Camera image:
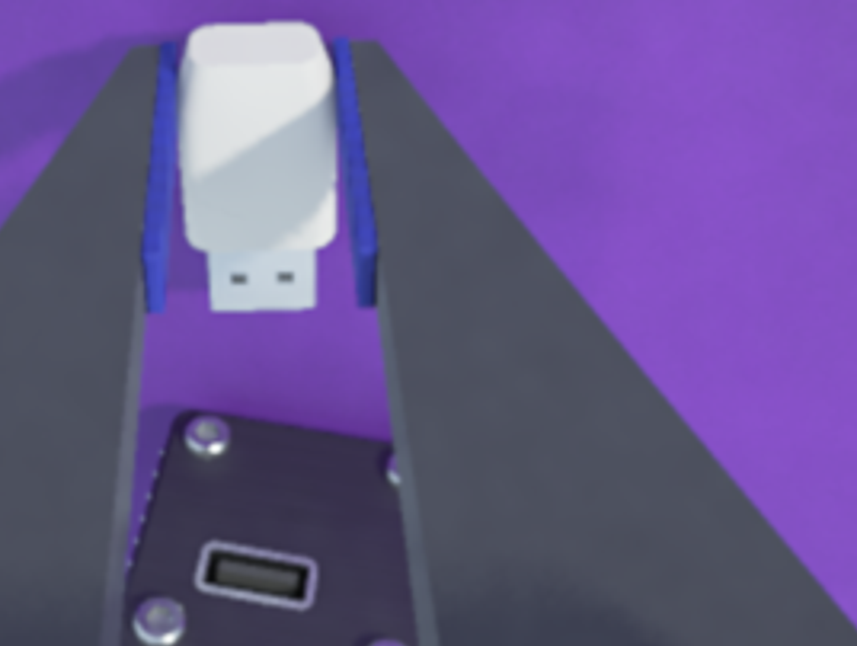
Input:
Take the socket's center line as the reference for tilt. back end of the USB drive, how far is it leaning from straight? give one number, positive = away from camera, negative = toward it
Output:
-4°
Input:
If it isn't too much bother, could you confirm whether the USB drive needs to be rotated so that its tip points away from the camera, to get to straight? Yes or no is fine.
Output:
No
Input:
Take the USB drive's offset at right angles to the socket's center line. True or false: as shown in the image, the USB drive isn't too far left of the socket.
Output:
False
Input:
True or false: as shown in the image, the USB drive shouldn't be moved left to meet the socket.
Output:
True
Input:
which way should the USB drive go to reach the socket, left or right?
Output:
right
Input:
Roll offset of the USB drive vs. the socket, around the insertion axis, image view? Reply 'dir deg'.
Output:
ccw 11
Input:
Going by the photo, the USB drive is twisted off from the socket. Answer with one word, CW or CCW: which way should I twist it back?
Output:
CW
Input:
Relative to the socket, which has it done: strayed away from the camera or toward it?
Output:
away
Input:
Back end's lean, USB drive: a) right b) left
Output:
b
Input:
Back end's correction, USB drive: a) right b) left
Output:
a
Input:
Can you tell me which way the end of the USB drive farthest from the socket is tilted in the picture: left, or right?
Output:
Left
